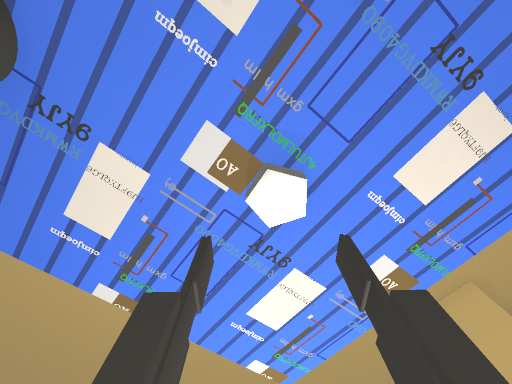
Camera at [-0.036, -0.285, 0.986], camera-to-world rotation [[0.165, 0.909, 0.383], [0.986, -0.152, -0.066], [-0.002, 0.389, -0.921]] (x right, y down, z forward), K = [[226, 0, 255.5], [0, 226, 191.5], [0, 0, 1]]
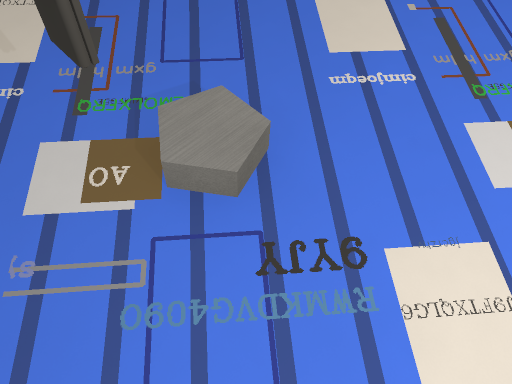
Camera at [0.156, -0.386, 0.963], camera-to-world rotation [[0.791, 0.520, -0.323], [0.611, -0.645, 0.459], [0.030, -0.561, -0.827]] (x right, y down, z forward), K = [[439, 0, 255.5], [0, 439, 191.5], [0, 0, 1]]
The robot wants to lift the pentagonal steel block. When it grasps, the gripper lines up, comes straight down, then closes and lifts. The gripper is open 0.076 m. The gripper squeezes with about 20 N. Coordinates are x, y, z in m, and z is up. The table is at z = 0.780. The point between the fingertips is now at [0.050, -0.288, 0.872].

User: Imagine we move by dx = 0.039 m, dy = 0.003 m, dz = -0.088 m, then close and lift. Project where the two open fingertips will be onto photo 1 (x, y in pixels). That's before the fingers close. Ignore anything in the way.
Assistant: [239, 227] and [313, 226]

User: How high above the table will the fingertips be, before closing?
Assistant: 0.005 m

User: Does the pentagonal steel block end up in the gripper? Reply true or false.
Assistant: false

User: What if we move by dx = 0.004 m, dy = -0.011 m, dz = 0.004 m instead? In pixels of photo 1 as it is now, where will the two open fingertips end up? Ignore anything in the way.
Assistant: [195, 261] and [320, 259]

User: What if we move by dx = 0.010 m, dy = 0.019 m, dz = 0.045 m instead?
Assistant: [242, 325] and [415, 323]

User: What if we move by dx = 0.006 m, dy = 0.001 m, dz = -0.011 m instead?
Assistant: [218, 245] and [332, 244]

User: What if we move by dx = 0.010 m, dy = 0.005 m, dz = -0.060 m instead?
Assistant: [233, 214] and [320, 213]
